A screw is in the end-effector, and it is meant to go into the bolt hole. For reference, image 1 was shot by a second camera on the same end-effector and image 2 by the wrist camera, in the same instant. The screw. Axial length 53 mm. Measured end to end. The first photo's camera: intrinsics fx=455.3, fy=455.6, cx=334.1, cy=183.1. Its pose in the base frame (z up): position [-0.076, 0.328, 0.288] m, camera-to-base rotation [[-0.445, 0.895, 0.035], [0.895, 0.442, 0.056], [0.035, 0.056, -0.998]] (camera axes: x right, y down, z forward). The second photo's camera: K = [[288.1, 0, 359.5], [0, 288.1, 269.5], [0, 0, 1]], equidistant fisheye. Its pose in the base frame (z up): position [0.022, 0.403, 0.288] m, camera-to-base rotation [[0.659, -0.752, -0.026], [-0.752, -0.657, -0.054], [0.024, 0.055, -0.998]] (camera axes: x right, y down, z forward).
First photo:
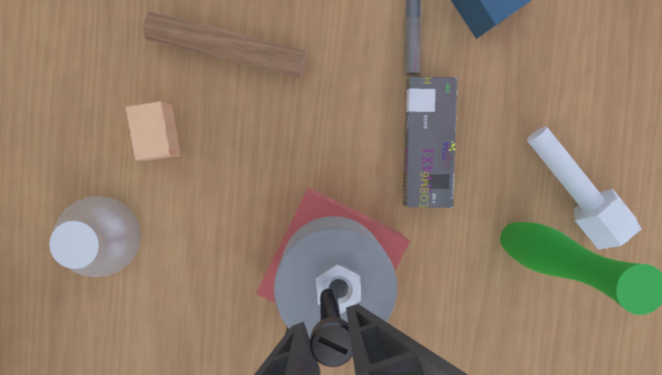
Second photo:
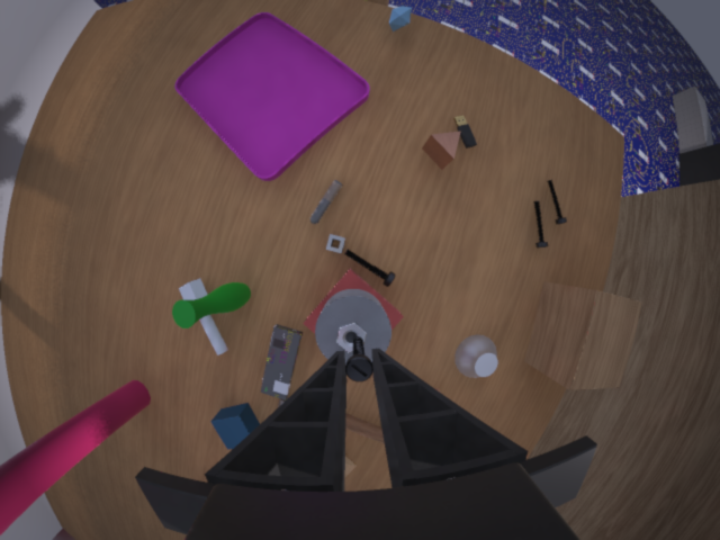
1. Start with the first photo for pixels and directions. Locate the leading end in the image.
(328, 296)
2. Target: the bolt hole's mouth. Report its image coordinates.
(338, 289)
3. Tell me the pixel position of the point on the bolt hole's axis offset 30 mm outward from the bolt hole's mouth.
(342, 311)
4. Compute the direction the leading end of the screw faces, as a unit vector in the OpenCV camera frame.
[-0.04, -0.06, 1.00]
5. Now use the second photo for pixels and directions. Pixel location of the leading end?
(358, 341)
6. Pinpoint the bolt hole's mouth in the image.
(351, 338)
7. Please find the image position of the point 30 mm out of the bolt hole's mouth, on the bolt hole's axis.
(351, 351)
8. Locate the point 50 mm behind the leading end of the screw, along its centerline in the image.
(359, 368)
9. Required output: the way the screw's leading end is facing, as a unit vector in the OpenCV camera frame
[-0.02, -0.05, 1.00]
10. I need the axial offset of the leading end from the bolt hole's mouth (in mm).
7.1 mm
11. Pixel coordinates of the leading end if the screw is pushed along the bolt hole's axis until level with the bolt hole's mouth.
(358, 338)
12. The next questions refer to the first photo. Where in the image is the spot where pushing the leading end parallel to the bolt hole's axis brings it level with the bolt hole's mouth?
(328, 291)
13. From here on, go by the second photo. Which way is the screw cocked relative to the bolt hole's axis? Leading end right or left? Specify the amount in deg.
0°
